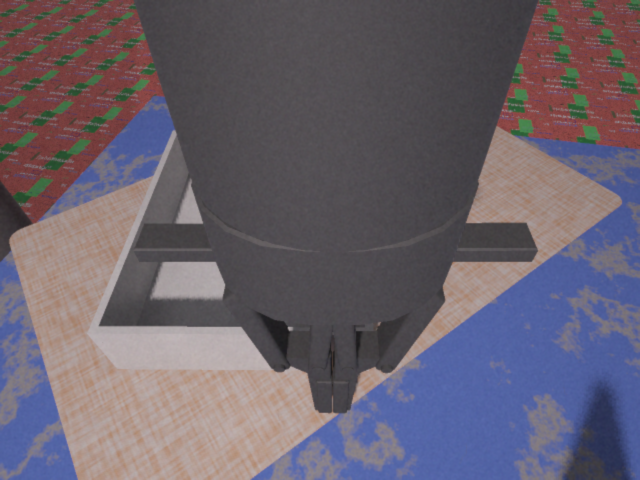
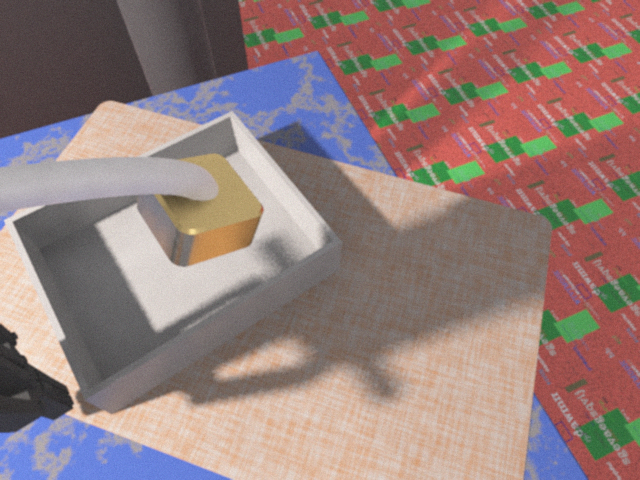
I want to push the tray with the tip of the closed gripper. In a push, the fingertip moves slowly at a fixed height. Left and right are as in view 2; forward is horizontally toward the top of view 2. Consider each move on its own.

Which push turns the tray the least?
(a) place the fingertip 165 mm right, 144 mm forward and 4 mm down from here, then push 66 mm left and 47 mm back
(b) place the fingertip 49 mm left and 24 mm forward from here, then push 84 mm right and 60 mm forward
(b)

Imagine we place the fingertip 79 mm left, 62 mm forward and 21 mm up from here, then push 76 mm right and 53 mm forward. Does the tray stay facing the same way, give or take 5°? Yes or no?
No

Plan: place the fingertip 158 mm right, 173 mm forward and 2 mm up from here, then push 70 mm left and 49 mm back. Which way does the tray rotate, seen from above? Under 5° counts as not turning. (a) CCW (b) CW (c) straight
c

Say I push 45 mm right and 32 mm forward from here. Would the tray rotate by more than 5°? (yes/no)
yes

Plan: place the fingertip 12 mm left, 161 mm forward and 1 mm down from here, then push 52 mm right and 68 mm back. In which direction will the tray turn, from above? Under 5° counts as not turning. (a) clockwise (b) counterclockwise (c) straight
b

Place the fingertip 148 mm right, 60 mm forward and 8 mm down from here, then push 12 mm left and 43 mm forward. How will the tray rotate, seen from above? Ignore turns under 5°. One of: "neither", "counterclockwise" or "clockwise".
counterclockwise

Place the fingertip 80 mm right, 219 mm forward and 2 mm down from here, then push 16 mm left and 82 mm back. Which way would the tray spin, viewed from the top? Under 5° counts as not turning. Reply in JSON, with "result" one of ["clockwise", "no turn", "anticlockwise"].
{"result": "clockwise"}

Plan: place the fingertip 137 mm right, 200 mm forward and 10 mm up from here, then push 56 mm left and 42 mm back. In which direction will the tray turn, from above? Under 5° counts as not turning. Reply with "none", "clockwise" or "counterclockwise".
counterclockwise
